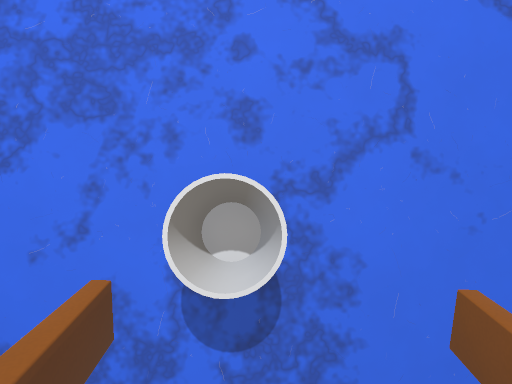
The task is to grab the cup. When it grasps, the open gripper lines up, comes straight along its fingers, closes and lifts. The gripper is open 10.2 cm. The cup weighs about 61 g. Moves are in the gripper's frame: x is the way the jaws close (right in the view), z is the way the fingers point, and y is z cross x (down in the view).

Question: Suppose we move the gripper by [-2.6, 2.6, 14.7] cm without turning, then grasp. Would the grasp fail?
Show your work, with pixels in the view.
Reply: Open fingertips: [160, 238] and [300, 242]
Their height above the table: 5.5 cm
Way in: clear.
The fingers overlap it by 2.2 cm from their tips.
Width at the pads: 8.2 cm
Once gripped, the pads press on it head-on.
Weight: about 61 g
Center of mass: [228, 233]
The pads can hold that.
Answer: No

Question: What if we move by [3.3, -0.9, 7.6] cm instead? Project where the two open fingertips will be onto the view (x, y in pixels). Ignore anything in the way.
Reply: [236, 220] and [435, 225]

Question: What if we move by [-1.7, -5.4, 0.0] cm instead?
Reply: [40, 125] and [417, 136]
